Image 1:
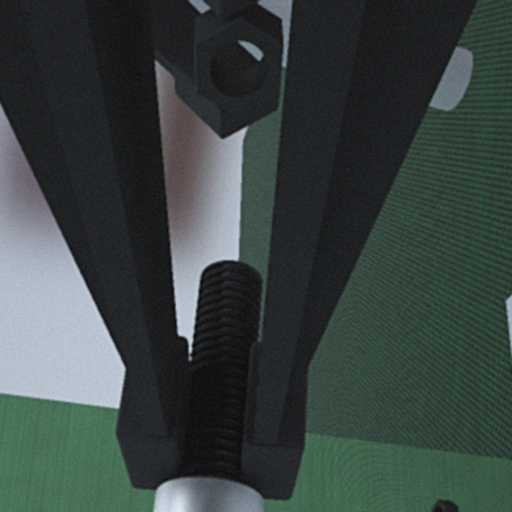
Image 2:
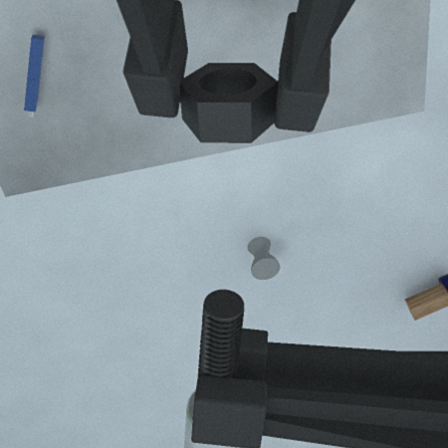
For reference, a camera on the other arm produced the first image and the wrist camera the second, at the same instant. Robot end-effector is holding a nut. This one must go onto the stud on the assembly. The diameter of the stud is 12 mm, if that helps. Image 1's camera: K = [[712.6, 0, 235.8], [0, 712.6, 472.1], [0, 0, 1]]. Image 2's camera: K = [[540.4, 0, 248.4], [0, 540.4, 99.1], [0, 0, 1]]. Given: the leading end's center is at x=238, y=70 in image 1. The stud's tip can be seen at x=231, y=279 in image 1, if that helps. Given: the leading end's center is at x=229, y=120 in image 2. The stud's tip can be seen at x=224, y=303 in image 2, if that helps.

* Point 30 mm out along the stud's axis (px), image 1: x=243, y=158
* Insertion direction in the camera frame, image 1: [-0.08, 0.92, -0.39]
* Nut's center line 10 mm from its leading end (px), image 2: x=227, y=82
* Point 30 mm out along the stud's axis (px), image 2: x=232, y=215
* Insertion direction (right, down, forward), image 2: [-0.09, 0.91, 0.41]
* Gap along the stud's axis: 59 mm
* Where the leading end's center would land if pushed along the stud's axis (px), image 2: x=213, y=310
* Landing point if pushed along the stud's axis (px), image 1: x=214, y=287
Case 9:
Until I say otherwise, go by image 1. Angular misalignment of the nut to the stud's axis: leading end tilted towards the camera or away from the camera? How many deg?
6.7° towards
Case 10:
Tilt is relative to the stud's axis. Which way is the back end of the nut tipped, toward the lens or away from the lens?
Away from the lens
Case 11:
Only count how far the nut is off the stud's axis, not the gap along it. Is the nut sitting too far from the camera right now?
Yes
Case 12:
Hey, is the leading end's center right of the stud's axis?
No
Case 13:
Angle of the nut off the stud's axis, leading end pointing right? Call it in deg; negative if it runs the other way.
4.3
